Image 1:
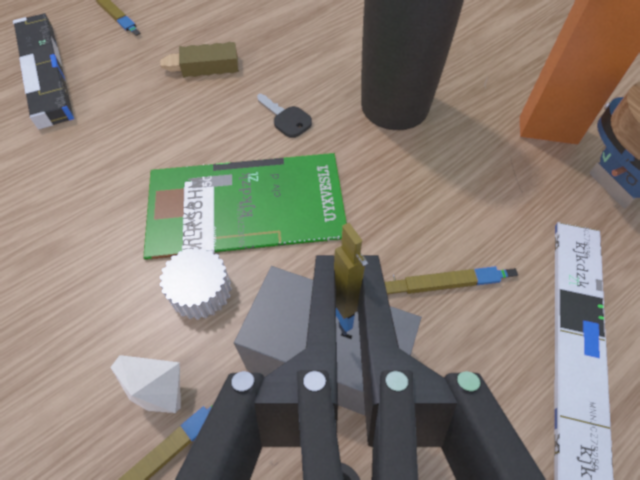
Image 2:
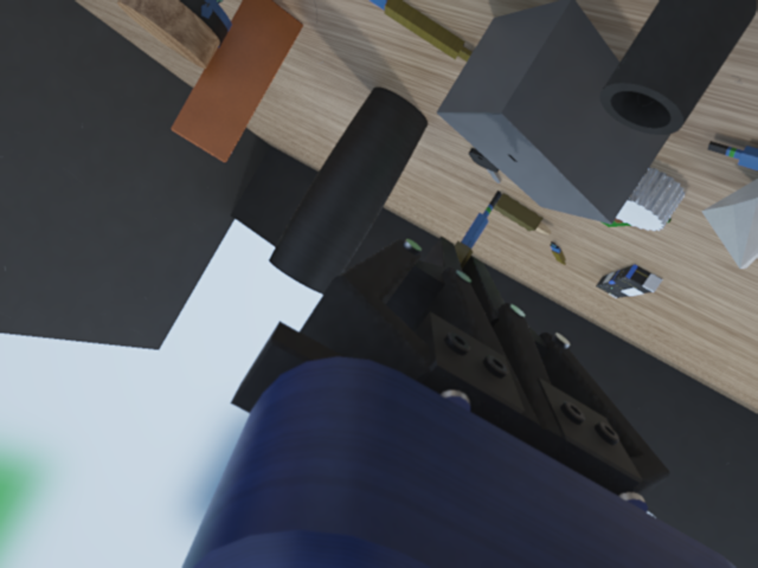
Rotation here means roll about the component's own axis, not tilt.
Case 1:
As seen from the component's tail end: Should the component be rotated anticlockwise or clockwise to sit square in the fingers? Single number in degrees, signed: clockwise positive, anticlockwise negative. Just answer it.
31

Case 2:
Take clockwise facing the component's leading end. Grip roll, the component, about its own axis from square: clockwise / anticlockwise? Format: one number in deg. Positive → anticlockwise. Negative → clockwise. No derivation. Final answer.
-31

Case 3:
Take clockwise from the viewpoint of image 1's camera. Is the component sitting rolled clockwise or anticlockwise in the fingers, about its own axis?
Anticlockwise
